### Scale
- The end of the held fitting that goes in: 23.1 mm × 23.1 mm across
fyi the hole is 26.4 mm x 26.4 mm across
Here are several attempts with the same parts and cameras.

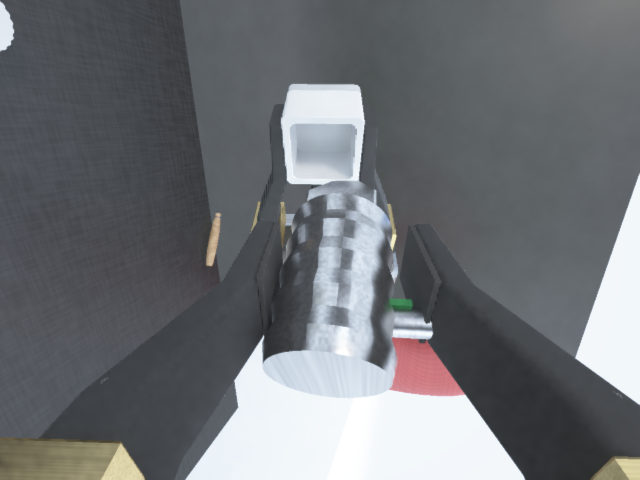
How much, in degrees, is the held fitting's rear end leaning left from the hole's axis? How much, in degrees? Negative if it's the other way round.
+5
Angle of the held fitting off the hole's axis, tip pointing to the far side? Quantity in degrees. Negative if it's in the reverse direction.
-1
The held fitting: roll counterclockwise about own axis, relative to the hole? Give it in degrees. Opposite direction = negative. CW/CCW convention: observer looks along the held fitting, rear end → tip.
+6
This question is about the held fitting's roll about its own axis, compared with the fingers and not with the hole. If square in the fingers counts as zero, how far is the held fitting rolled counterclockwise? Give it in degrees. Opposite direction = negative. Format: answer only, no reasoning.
+6
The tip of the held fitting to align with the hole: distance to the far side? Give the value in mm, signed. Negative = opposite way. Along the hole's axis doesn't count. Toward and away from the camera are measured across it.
-3.2
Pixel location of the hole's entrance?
(322, 154)

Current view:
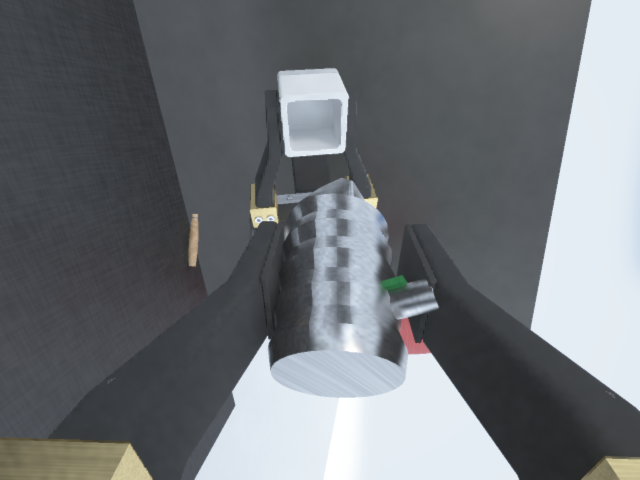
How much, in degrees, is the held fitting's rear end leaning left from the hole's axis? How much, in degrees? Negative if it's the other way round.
+9
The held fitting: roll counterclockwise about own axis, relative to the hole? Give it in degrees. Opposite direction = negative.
+31
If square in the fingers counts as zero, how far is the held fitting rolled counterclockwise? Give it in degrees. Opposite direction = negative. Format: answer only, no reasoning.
+31
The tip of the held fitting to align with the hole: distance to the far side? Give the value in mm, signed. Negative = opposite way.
+0.7
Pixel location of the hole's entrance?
(315, 127)

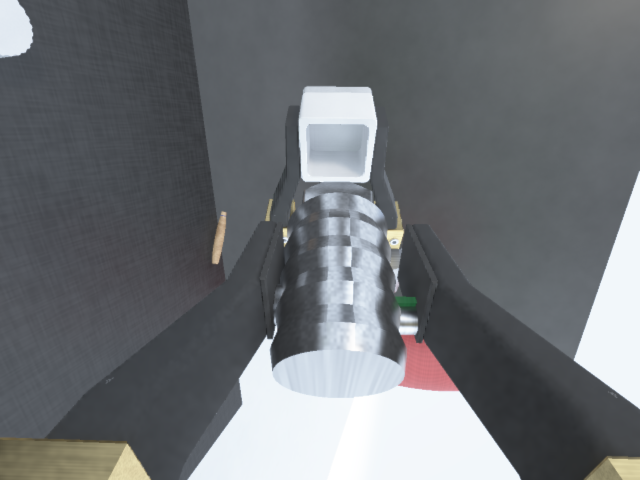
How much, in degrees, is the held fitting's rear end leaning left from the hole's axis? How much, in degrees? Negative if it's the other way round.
0
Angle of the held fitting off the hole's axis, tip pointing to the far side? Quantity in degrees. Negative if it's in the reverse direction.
0
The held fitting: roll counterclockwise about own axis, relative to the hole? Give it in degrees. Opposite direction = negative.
0
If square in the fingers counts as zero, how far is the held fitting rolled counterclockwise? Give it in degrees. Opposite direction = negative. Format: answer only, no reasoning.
0
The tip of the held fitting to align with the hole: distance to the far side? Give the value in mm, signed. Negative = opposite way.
0.0
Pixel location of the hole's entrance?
(336, 152)
